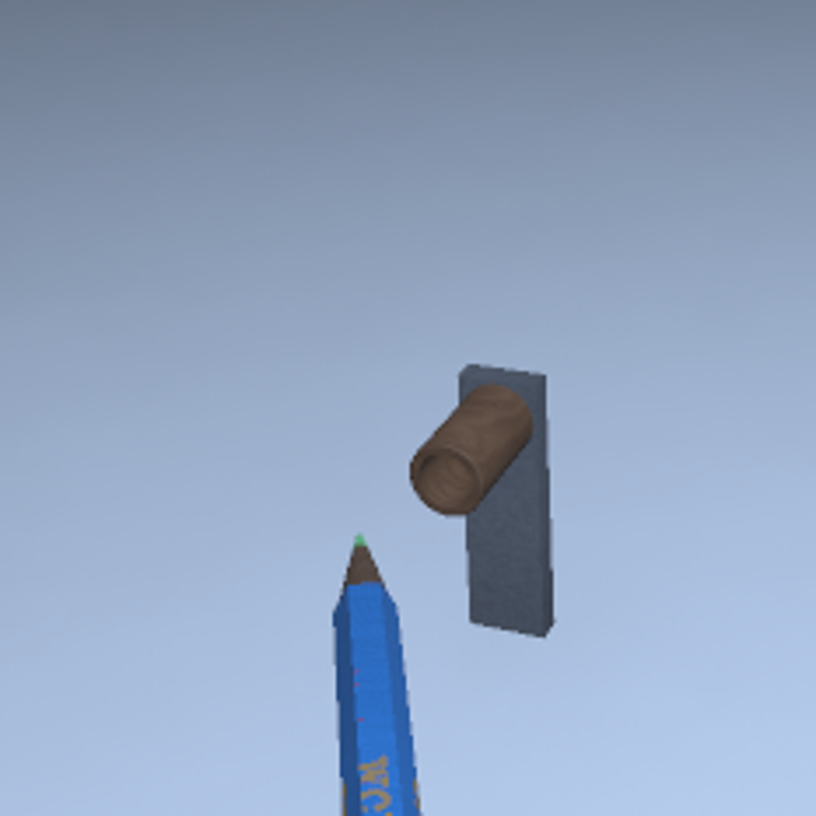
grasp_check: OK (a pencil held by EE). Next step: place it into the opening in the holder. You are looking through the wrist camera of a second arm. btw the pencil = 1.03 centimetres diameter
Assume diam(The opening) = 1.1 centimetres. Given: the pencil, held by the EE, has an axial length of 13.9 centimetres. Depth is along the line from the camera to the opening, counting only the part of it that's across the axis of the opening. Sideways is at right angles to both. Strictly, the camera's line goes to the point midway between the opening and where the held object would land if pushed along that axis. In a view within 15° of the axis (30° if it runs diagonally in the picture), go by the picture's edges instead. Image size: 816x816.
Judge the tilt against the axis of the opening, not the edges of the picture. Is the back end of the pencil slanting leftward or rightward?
It slants rightward.
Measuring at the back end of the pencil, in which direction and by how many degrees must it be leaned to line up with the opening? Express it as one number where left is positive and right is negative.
+20°
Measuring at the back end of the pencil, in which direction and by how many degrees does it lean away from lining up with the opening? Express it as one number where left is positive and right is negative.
-20°
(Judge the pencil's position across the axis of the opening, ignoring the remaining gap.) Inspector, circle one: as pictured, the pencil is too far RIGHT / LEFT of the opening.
Left
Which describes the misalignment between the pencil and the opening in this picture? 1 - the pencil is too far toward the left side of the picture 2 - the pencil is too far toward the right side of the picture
1
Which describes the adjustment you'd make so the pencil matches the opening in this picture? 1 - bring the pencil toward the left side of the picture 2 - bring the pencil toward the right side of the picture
2
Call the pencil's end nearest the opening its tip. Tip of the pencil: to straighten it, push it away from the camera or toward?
Toward
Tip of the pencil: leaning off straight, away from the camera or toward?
Away
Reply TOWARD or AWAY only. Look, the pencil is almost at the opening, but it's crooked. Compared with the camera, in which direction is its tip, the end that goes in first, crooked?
AWAY
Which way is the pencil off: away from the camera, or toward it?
toward
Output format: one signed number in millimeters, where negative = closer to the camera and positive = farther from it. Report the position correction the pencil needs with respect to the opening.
3
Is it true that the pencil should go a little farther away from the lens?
Yes
